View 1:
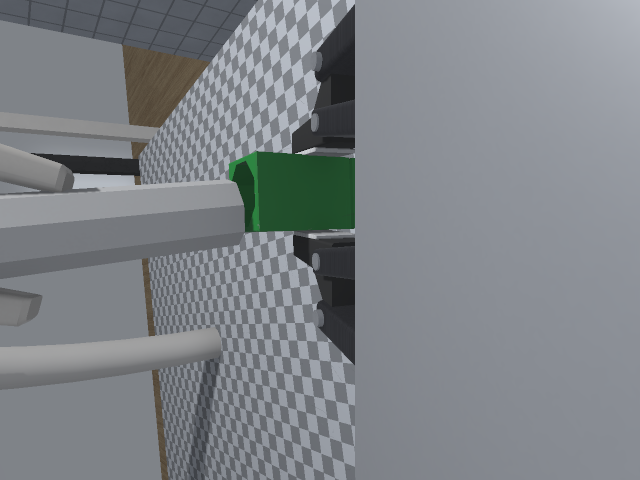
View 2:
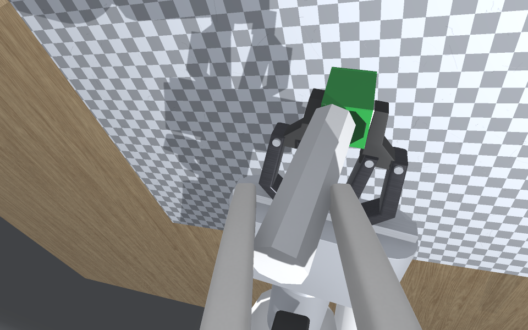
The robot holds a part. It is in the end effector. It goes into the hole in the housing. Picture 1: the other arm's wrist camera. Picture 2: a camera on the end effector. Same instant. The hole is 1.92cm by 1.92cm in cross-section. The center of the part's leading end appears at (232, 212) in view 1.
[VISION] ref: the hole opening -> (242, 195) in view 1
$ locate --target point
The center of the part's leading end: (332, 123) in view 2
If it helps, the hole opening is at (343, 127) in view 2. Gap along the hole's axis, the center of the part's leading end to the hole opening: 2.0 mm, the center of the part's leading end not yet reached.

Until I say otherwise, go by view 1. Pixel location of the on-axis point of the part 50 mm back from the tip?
(38, 232)
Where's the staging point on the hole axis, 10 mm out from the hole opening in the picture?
(209, 194)
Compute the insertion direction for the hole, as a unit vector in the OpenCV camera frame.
[0.86, -0.04, 0.51]
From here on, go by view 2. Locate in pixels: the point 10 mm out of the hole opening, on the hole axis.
(340, 141)
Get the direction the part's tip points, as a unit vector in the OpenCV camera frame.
[0.36, -0.66, 0.66]
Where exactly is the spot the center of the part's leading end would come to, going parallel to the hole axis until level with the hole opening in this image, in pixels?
(333, 120)
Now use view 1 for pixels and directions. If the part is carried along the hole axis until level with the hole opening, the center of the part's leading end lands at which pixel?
(239, 212)
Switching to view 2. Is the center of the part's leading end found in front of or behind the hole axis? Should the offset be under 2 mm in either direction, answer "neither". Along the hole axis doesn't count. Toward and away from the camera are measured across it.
in front
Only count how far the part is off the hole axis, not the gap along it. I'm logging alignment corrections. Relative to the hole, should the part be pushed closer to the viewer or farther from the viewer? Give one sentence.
It should be pushed farther from the viewer.
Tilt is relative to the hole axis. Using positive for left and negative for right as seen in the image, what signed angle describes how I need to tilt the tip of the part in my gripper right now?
5°
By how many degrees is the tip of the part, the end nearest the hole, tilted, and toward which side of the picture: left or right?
5° to the right
